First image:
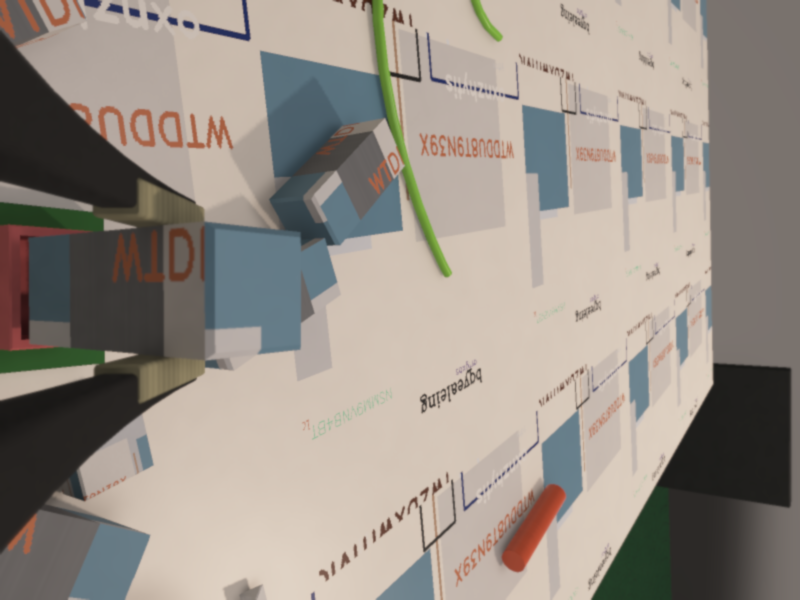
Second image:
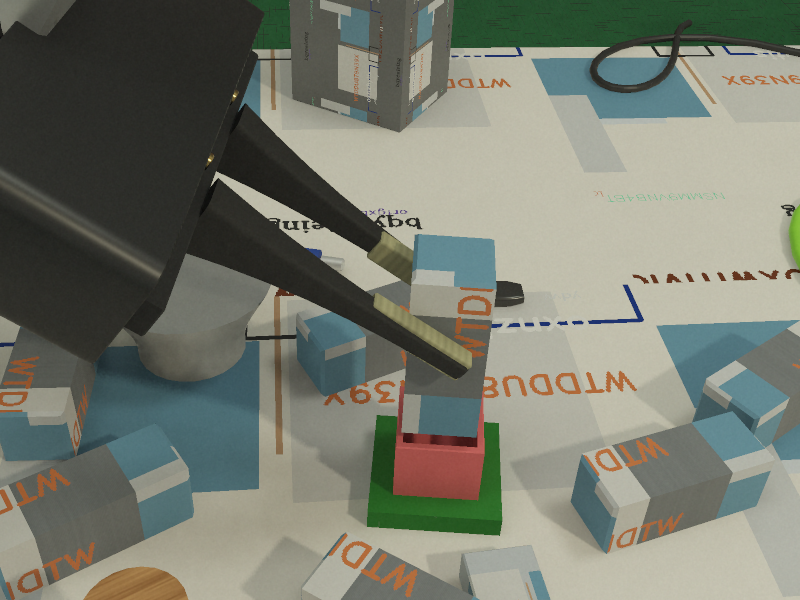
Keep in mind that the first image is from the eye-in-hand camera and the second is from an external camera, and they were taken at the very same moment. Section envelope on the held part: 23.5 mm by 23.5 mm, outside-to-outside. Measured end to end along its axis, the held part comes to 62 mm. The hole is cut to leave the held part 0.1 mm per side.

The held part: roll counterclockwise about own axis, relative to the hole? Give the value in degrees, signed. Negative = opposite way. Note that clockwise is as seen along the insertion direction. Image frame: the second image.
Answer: 0

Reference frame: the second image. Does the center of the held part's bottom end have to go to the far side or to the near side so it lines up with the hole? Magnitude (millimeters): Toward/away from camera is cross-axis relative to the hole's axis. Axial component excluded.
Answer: 0.8 mm to the far side

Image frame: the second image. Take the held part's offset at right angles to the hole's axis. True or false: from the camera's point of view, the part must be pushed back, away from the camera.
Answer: True

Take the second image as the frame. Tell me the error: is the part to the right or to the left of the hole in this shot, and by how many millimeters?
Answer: To the left, 0.7 millimeters
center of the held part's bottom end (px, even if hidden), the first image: (78, 290)
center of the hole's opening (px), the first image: (72, 287)
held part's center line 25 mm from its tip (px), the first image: (141, 290)
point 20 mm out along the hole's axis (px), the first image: (120, 287)
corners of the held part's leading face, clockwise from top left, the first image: (31, 243), (119, 248), (119, 332), (32, 338)
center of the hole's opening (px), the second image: (440, 418)
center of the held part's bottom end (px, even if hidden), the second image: (439, 410)
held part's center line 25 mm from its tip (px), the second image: (445, 353)
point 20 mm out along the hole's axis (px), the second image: (445, 373)
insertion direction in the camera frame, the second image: [-0.04, 0.78, 0.63]
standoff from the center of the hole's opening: 4.0 mm
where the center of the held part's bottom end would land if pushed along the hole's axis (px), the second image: (438, 419)
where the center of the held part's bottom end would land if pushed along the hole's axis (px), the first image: (69, 290)
